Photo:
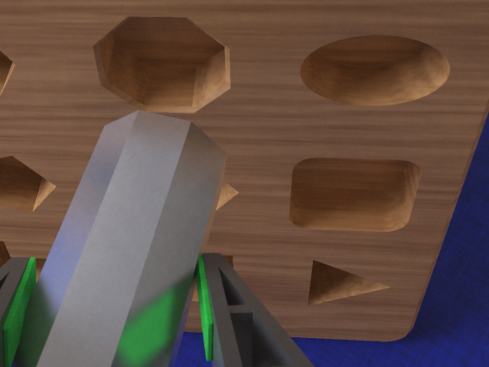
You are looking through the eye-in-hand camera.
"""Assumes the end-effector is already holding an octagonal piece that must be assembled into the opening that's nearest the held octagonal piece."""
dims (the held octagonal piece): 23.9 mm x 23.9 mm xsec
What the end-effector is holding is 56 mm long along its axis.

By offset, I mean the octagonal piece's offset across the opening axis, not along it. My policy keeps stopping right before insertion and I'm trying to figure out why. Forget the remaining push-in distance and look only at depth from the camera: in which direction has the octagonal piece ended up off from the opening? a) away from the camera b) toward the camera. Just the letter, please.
a
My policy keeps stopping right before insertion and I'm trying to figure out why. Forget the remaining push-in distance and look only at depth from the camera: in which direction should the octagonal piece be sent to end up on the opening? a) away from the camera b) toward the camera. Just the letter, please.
b
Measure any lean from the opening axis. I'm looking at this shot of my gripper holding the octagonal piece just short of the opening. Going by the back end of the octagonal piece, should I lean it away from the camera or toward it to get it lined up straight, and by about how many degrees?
Toward the camera, 2.9°
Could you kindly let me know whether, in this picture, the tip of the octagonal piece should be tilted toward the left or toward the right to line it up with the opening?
The tip should be tilted toward the left.
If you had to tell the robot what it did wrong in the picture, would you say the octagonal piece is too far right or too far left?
I'd say it's too far right.
